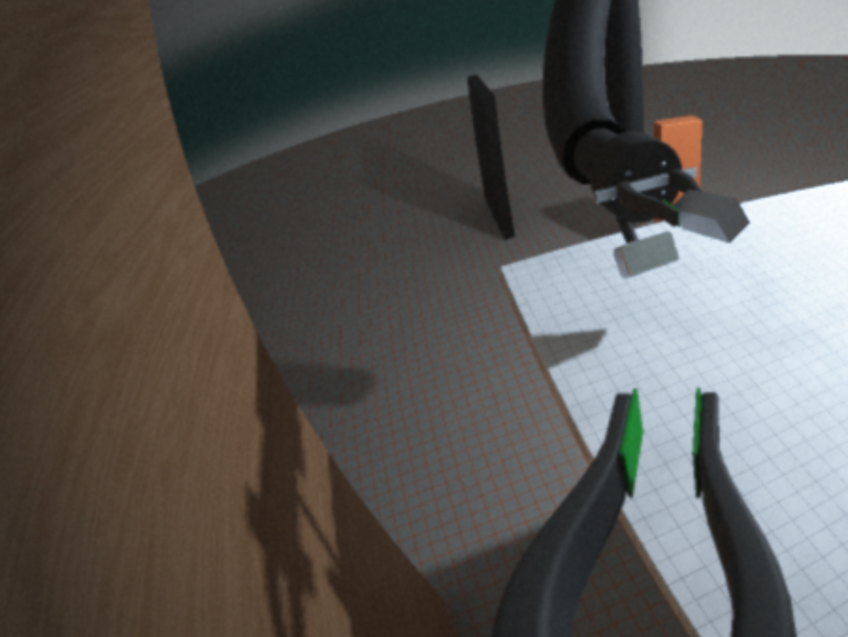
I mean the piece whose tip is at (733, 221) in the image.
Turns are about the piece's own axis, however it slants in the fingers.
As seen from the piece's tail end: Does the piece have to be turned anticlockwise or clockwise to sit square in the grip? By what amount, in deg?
Anticlockwise, 27 degrees
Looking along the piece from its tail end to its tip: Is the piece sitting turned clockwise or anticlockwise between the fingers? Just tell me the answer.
Clockwise
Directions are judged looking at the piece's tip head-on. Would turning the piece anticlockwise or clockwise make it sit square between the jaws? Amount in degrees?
Clockwise, 27 degrees
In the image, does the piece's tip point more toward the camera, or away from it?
Toward
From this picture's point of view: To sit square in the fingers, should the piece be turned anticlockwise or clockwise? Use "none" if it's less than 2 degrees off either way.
Clockwise
